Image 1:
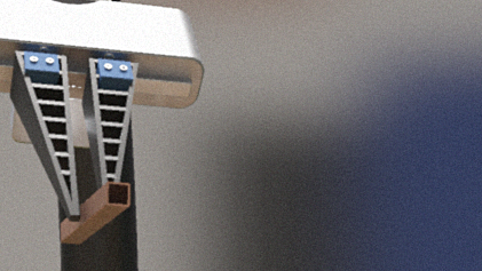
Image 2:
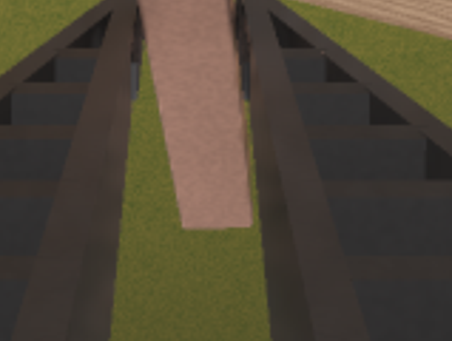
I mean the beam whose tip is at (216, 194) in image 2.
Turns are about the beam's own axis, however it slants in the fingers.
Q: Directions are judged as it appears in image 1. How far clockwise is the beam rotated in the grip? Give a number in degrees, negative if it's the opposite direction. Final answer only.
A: 0
